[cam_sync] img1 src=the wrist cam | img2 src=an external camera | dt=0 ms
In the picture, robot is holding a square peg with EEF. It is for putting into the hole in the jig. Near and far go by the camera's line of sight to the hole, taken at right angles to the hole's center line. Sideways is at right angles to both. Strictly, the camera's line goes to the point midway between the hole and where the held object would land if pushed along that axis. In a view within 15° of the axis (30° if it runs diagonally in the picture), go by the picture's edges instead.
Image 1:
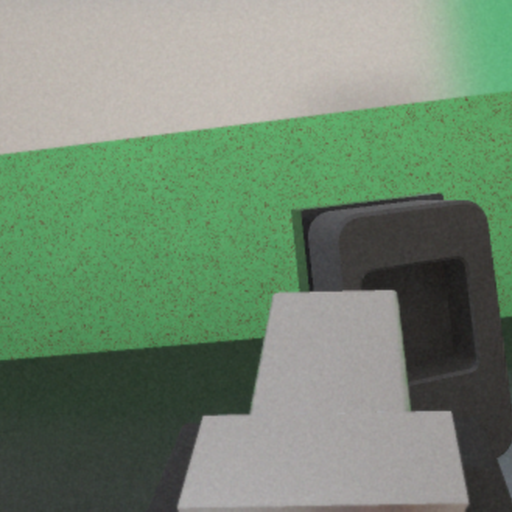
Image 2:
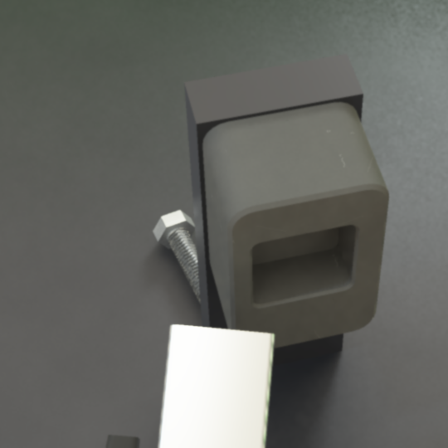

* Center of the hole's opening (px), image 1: (421, 321)
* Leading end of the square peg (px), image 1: (337, 342)
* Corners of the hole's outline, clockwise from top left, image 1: (362, 273), (465, 257), (479, 367), (375, 390)
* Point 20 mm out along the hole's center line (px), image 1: (450, 335)
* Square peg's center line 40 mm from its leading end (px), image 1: (332, 481)
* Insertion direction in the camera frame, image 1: [-0.27, 0.10, 0.96]
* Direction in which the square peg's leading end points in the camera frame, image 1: [0.01, -0.38, 0.93]
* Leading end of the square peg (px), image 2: (221, 335)
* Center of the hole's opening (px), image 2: (304, 267)
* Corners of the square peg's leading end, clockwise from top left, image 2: (169, 324), (275, 333), (269, 346), (172, 337)
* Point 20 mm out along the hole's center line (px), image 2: (320, 317)
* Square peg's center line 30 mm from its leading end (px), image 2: (212, 434)
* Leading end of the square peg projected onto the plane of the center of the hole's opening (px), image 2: (206, 279)
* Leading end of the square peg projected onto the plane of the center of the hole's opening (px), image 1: (317, 325)
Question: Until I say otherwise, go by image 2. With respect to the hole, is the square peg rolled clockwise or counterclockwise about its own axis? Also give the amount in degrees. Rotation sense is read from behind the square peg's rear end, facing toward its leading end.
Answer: Clockwise, 1 deg
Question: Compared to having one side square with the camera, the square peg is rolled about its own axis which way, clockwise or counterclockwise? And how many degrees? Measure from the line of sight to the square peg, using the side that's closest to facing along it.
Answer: 0 deg
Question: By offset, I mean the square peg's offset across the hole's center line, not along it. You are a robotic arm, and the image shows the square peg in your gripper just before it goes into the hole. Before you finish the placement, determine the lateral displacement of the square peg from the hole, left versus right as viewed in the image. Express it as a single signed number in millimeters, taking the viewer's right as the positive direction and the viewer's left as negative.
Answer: -31.0 mm
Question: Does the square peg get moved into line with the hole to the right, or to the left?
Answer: right
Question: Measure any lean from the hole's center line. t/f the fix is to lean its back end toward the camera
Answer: true
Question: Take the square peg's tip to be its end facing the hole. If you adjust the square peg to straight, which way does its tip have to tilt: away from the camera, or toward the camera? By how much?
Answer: Away from the camera, 24 degrees
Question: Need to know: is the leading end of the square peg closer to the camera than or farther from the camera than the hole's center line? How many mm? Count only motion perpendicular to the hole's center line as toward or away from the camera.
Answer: Closer, 9.5 mm
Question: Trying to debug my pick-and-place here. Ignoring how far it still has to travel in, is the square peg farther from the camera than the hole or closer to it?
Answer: Closer
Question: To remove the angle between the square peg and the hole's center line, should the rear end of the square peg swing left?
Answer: No
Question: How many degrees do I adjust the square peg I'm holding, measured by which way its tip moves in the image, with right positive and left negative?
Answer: -21°
